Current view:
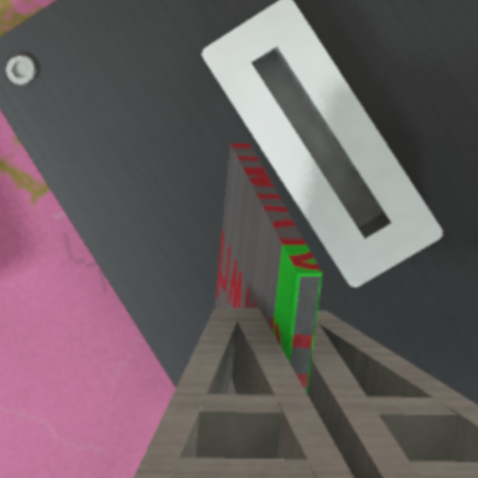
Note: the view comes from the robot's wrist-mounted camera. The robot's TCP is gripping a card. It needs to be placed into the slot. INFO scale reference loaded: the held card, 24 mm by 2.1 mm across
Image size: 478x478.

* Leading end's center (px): (229, 246)
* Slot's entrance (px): (320, 142)
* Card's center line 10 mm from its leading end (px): (247, 286)
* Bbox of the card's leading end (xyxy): [211, 142, 249, 343]
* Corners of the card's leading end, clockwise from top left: (230, 142), (249, 143), (229, 343), (211, 343)
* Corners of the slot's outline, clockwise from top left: (250, 62), (277, 45), (391, 223), (364, 239)
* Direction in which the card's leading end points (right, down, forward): [-0.01, -0.35, 0.94]

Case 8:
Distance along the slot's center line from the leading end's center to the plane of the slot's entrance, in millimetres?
Can't tell exactly from nearly end-on: about 13 to 31 mm. A look from the side would help.
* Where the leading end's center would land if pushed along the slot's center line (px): (232, 227)

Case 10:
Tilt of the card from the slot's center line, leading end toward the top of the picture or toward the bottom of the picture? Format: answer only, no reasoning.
Up

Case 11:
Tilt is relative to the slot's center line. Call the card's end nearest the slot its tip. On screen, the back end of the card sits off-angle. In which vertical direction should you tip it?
Up

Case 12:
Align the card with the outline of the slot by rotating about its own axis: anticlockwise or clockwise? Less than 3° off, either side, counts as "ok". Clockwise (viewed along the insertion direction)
Anticlockwise

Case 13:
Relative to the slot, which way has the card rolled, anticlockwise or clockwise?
Clockwise

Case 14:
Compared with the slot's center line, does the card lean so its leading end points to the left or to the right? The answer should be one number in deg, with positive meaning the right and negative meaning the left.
-11

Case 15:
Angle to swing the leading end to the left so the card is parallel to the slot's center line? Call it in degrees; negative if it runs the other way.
-11

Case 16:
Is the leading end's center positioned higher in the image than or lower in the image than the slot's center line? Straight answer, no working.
Lower

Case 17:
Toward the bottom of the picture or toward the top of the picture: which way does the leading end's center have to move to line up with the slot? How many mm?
10.7 mm up
